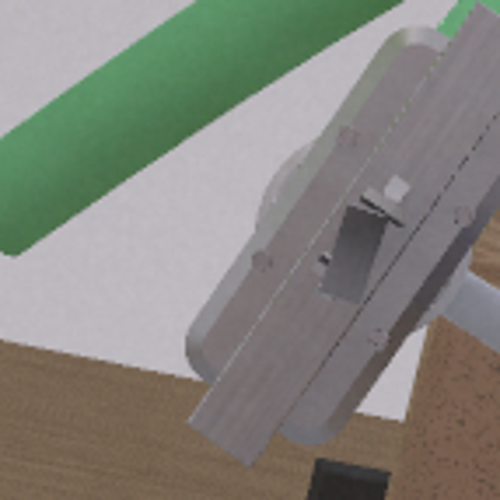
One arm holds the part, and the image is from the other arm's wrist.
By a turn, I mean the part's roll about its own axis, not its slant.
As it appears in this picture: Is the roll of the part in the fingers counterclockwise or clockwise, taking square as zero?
counterclockwise
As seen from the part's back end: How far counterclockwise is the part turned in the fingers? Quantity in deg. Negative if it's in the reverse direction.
-16
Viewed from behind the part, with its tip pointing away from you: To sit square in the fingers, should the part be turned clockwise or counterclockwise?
counterclockwise
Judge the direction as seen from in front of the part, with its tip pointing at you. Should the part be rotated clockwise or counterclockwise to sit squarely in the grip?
clockwise
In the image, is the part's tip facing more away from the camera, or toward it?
toward
